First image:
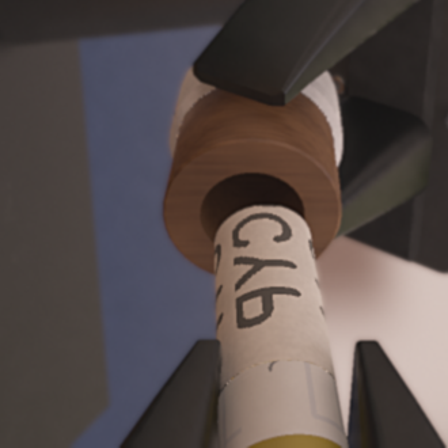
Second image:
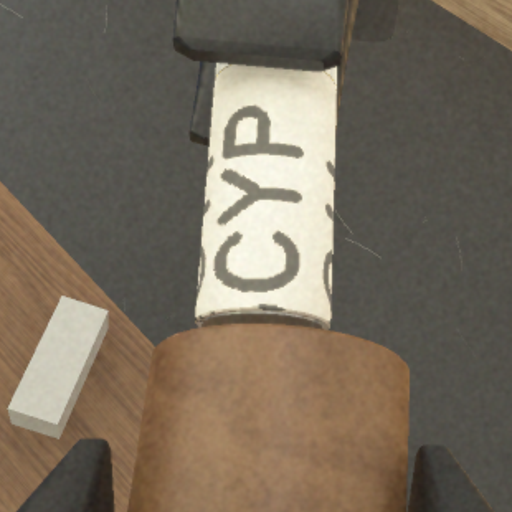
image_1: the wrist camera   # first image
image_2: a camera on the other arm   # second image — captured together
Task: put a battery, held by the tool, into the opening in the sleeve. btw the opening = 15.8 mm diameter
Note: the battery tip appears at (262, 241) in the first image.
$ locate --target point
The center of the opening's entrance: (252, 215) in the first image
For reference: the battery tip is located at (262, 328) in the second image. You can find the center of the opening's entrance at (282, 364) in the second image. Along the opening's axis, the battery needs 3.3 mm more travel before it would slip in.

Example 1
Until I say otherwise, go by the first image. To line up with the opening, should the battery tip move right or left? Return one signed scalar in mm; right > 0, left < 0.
-1.7
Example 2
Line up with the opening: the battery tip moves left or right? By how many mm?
1.7 mm left
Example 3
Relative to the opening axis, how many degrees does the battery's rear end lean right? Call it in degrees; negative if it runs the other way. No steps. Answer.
+5
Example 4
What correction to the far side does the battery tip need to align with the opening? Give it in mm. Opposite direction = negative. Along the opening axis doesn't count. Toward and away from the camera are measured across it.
-2.3
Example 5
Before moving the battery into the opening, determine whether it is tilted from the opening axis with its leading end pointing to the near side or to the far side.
near side
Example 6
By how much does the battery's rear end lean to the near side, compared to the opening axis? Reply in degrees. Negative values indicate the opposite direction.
-2
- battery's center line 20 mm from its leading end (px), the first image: (273, 344)
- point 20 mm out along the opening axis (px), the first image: (247, 308)
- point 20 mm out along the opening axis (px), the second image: (297, 195)
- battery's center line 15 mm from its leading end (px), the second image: (270, 196)
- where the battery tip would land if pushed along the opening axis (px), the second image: (259, 358)
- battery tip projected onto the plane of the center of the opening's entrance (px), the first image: (263, 228)
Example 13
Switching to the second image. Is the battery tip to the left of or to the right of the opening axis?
left
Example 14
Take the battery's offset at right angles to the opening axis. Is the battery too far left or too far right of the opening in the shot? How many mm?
Left, 2.4 mm
